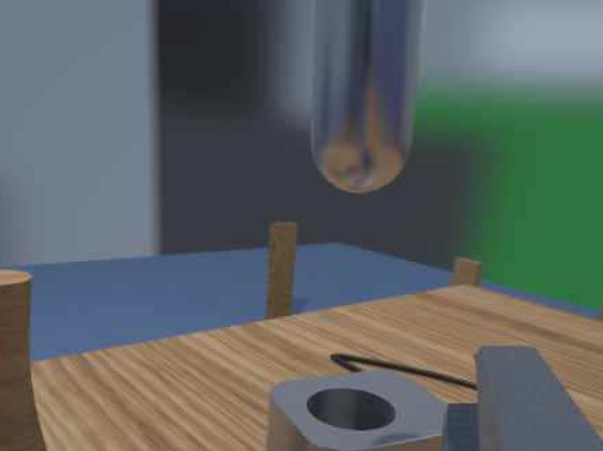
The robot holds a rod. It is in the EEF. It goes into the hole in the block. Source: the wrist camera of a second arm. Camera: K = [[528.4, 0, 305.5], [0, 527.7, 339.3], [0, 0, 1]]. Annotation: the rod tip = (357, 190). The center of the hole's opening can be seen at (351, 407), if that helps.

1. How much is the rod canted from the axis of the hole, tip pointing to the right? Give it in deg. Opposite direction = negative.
2
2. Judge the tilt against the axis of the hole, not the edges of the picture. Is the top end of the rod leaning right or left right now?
Left
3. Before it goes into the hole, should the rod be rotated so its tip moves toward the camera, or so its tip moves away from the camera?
It should be rotated so its tip moves toward the camera.
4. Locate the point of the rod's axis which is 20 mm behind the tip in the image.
(363, 105)
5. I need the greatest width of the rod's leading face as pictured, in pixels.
19 px
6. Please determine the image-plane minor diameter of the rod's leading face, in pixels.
3 px
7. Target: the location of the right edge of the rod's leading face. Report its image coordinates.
(366, 191)
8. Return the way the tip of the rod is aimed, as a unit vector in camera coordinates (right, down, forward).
[-0.03, 0.90, 0.44]
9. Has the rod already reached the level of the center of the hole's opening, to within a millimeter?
No
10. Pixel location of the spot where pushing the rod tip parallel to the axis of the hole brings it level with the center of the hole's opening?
(333, 404)
